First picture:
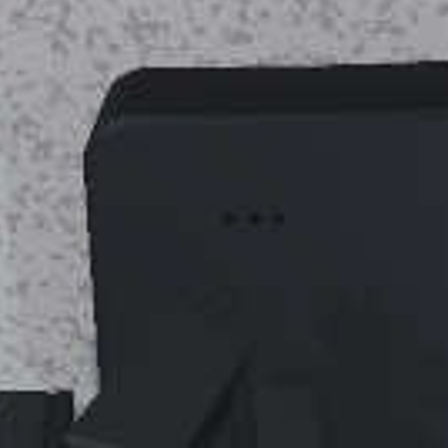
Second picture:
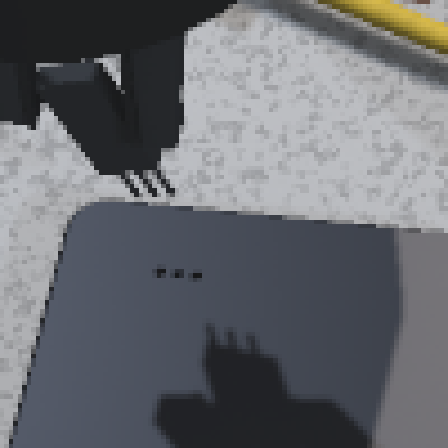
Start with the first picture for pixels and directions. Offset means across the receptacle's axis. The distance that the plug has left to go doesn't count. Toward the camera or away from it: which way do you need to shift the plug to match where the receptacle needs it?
Away

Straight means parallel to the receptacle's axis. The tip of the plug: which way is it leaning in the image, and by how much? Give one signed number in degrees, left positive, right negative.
-16.3°

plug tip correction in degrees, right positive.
-16.3

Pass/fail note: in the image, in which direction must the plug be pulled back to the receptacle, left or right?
Right

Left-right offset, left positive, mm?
0.8 mm
